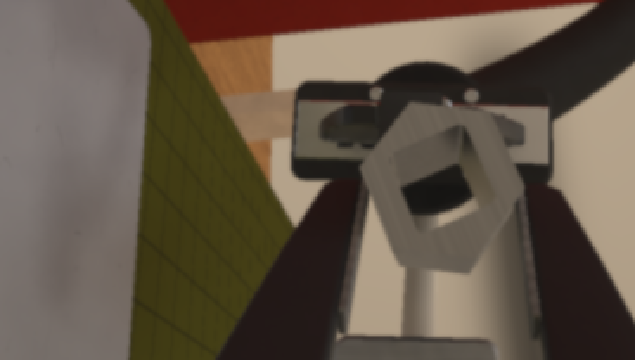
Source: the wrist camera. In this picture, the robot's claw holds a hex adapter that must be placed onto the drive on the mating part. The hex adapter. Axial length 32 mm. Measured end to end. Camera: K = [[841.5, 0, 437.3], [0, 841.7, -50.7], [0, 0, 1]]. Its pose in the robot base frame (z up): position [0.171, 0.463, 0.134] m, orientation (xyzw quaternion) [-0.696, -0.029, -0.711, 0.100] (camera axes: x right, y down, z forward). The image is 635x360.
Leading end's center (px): (441, 208)
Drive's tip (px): (410, 124)
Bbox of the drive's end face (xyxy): [377, 91, 443, 157]
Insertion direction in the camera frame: [0.00, 0.24, 0.97]
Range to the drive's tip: 17.2 cm
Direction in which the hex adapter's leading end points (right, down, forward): [0.00, 0.43, 0.90]
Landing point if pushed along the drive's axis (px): (441, 206)

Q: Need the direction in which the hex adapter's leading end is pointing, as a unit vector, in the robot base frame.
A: [0.97, -0.25, -0.01]

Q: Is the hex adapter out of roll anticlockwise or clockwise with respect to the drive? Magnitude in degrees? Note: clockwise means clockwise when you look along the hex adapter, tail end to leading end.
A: Anticlockwise, 25°

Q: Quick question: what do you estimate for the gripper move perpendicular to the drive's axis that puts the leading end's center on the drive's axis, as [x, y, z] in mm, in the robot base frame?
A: [1.0, 16.2, -4.4]

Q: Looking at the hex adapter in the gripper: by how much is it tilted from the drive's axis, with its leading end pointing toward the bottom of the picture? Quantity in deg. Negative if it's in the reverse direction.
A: 11

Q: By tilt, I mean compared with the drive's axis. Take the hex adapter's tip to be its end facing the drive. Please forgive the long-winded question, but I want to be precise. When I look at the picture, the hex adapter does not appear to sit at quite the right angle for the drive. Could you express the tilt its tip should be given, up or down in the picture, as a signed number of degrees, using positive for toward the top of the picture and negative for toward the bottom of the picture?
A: +11°

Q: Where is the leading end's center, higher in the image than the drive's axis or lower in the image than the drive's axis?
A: Lower

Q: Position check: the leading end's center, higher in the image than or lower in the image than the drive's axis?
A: Lower

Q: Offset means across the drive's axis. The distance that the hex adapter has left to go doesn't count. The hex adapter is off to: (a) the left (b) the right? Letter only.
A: b

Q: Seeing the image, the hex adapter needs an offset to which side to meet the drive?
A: The left
